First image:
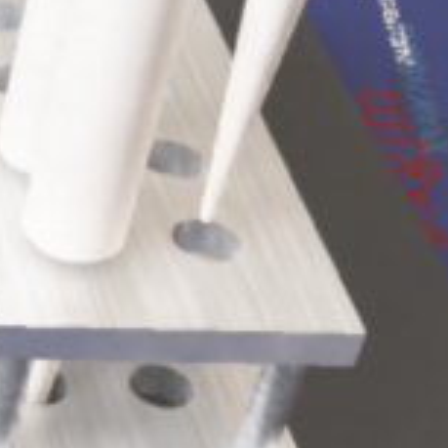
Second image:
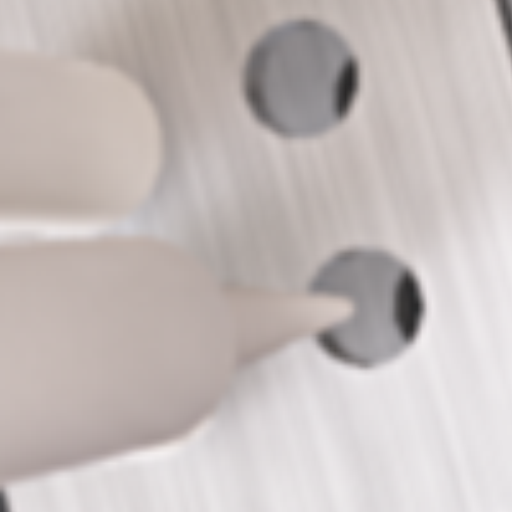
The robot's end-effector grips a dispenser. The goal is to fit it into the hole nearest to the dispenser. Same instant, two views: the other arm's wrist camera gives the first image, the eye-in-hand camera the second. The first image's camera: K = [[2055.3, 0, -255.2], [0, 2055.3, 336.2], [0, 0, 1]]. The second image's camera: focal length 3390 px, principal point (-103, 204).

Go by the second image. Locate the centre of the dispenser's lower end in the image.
(341, 308)
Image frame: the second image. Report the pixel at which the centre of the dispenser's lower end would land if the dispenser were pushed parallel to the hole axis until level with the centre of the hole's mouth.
(354, 308)
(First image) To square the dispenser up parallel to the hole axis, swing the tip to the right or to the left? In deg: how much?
0 degrees
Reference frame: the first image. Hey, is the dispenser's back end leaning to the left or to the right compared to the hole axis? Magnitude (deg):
0 degrees
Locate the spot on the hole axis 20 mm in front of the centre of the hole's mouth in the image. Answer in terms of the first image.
(247, 103)
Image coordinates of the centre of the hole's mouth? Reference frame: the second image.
(364, 307)
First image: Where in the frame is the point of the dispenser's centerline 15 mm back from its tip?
(237, 118)
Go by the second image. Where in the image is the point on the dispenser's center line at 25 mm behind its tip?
(234, 325)
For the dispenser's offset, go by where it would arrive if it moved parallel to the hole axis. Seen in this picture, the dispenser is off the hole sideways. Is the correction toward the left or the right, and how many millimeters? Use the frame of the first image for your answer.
Toward the right, 1 mm
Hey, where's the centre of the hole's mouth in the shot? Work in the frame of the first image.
(205, 240)
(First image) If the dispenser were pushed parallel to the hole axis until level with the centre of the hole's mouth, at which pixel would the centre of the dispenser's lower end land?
(199, 239)
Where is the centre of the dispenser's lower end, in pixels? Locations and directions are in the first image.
(206, 217)
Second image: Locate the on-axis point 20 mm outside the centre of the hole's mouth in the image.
(282, 308)
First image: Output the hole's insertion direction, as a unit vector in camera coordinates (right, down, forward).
[-0.10, 0.76, 0.64]
